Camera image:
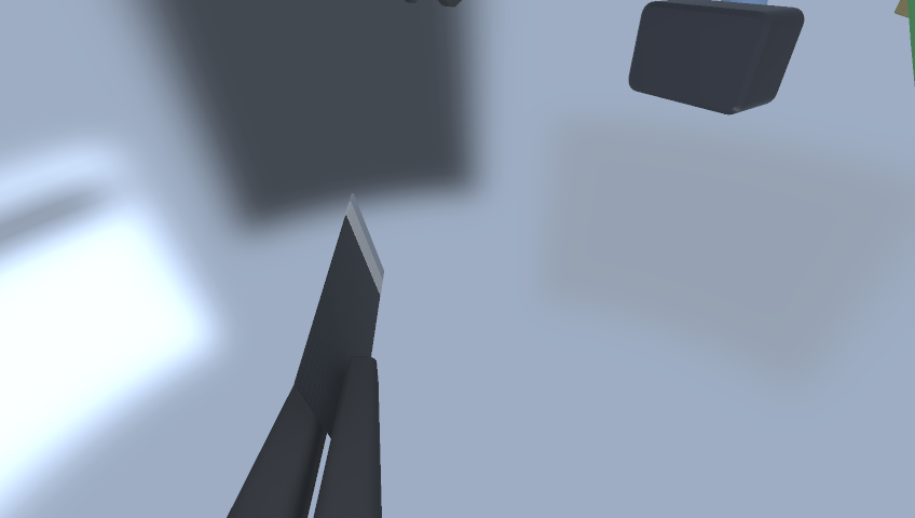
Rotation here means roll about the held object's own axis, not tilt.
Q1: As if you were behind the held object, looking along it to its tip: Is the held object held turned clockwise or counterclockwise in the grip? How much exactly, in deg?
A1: Counterclockwise, 15°

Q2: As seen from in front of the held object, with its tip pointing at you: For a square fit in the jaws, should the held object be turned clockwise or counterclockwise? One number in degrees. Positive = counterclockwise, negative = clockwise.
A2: +15
